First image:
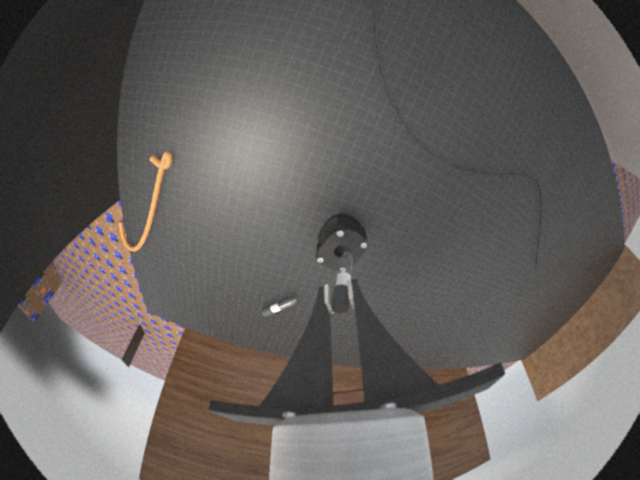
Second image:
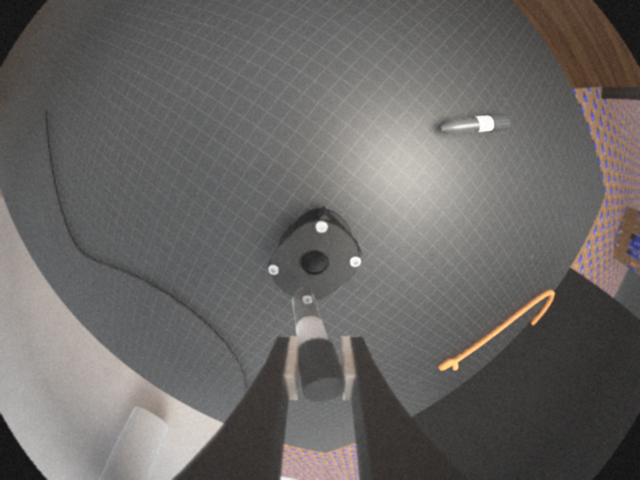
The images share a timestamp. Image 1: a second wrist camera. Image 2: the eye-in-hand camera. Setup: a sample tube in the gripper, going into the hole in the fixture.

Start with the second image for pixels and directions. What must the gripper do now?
Swing the sample tube's rear end 10° left and 3° farther from the camera, pivoting on its tip. Shift the sample tube 4.3 mm right and 7.1 mm closer to the camera. Then guide it straight in.
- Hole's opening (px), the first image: (341, 252)
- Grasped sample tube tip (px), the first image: (347, 251)
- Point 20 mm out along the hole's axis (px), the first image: (343, 270)
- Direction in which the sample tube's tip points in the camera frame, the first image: [0.18, -0.63, 0.76]
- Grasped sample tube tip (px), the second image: (301, 289)
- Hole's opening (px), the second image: (314, 264)
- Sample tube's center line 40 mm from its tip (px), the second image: (319, 368)
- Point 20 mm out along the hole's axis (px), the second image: (312, 290)
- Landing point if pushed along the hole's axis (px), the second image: (302, 277)
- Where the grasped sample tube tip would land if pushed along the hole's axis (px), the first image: (346, 244)
